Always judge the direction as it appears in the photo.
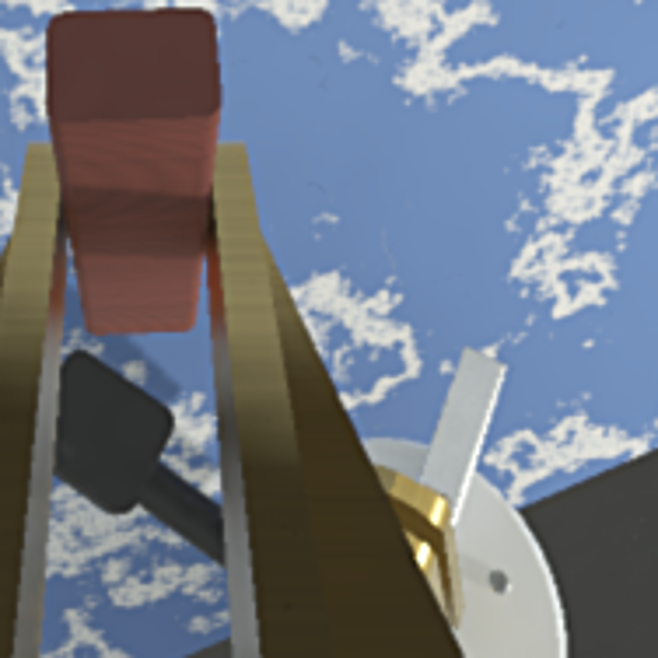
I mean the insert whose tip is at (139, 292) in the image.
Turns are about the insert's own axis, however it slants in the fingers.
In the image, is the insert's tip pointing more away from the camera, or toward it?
Away
